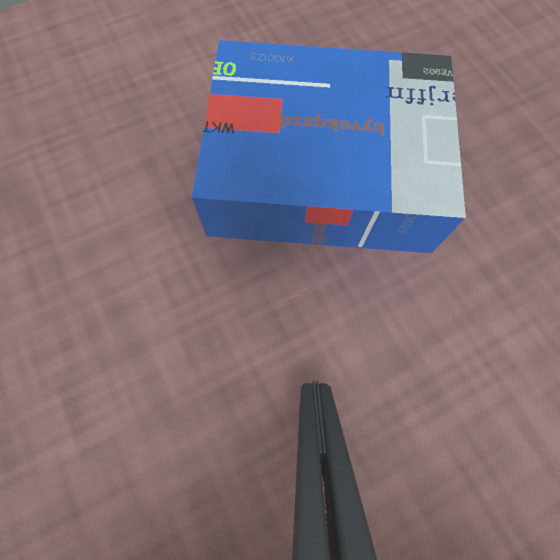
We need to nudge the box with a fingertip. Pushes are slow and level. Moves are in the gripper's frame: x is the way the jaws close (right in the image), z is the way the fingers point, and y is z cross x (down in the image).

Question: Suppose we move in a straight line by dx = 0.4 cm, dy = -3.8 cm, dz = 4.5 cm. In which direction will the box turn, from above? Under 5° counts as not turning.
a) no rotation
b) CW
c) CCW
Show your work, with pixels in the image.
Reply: The push goes from (314, 392) to (326, 194).
In the image, it goes mostly up.
The center of mass is at (326, 147). Projected to the push's height, it's at (324, 158).
The push's line passes through the center of mass.
Pushing up, through the center of mass, slides it with almost no turn.
Answer: a

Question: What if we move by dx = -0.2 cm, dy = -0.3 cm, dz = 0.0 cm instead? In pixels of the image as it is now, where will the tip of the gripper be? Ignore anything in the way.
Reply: (307, 384)

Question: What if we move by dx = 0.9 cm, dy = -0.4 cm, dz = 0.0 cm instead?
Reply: (351, 382)

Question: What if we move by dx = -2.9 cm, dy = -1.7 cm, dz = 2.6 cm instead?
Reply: (211, 282)

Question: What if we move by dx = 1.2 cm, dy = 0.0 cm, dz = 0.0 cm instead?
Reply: (359, 393)
